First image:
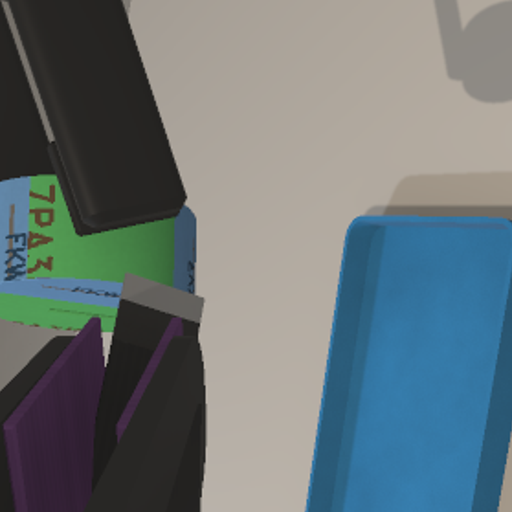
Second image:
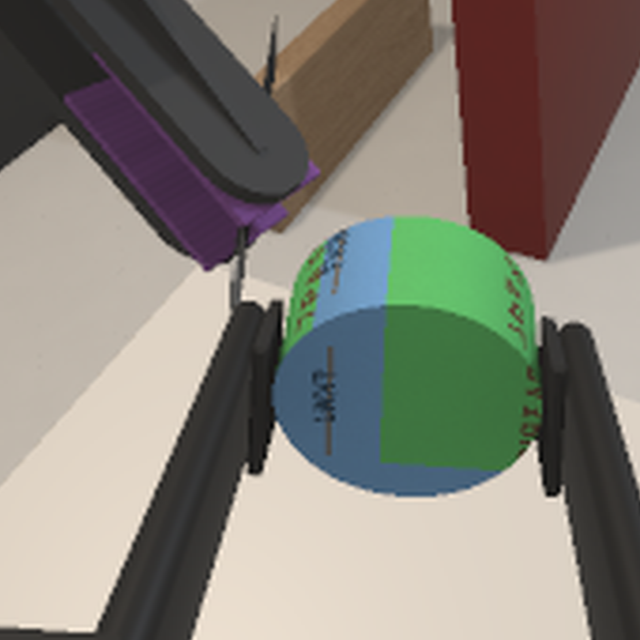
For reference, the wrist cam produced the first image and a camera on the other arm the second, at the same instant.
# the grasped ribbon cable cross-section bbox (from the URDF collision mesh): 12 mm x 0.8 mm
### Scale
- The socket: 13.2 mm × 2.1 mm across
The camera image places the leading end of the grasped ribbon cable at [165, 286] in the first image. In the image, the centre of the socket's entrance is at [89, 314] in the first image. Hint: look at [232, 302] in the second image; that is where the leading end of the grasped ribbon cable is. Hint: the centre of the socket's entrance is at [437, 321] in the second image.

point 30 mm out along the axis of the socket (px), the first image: [84, 488]
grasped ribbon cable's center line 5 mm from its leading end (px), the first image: [159, 318]
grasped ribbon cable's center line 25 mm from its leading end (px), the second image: [254, 169]
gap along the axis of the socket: 2.1 mm
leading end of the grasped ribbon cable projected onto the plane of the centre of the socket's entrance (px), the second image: [229, 313]
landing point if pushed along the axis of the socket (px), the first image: [166, 271]
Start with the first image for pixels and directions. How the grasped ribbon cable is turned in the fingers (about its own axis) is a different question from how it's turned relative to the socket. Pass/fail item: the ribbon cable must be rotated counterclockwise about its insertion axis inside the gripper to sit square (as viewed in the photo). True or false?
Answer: True
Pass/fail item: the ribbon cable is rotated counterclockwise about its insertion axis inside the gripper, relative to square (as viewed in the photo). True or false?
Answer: False
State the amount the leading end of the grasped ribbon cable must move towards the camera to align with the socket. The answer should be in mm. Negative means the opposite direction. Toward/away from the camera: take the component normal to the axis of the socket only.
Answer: -29.4
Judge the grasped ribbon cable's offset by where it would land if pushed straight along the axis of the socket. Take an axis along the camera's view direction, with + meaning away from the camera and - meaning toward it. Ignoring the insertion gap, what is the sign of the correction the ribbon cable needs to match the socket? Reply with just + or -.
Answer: +
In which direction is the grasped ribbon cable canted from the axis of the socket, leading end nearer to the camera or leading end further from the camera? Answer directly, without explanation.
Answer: further
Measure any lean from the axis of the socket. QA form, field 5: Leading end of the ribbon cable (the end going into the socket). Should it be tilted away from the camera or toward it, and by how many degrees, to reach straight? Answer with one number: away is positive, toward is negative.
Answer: -6°
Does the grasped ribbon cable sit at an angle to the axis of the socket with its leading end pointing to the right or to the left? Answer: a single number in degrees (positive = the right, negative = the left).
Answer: 9
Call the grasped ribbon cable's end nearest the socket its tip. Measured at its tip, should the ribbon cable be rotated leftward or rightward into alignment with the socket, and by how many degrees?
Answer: Leftward, 9°
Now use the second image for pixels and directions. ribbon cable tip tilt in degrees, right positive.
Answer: 4
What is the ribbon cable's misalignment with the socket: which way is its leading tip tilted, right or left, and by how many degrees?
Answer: Right, 4 degrees
